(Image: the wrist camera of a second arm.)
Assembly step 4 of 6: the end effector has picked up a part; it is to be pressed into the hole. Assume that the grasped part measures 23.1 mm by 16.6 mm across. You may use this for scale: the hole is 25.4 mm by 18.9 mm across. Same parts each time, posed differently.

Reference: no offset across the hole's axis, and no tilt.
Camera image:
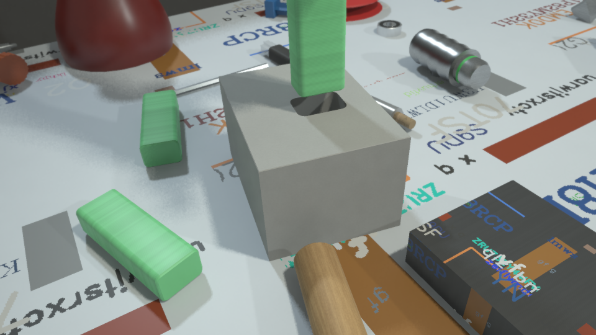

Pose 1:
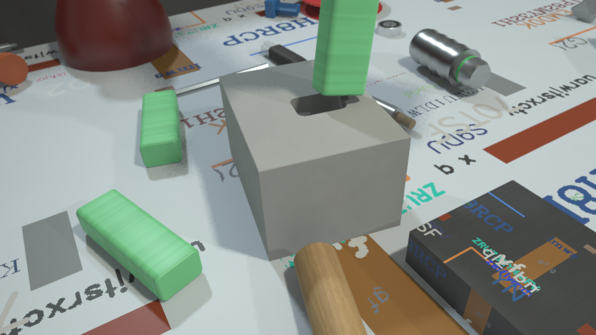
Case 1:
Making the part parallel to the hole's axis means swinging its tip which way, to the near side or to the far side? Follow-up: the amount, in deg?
12° to the far side

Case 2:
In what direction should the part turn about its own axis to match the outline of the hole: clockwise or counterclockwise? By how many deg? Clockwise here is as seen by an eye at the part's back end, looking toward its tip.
2° clockwise

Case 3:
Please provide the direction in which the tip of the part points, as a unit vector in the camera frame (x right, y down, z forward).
[-0.09, 0.90, 0.42]
